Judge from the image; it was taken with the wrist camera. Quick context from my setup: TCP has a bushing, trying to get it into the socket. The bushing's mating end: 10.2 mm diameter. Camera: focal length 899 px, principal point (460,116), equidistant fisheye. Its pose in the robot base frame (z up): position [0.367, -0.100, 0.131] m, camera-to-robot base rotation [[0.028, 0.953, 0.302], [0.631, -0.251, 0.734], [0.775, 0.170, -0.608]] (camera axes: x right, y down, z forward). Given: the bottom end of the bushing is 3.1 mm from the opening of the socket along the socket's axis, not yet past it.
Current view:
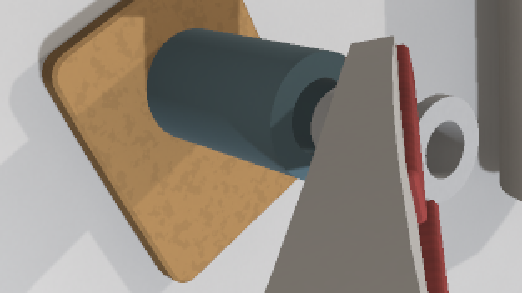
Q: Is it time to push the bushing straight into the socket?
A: Yes. It's lined up and straight, so guide it straight in.
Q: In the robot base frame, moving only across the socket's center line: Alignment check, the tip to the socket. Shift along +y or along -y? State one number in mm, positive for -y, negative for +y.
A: +0.2
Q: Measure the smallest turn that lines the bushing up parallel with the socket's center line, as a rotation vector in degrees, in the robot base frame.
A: [0, 0, 0]
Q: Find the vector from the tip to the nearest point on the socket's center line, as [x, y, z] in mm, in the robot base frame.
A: [-0.4, -0.2, 0.0]
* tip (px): (337,122)
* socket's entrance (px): (321,116)
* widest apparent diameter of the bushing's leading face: 72 px
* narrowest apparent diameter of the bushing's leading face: 51 px
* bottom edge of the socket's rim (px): (312,154)
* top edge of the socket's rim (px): (331,78)
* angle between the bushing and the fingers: 47°
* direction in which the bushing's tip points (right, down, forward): [-0.78, -0.17, 0.61]
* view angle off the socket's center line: 44°
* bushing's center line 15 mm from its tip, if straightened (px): (417,142)
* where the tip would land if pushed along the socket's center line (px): (322,118)
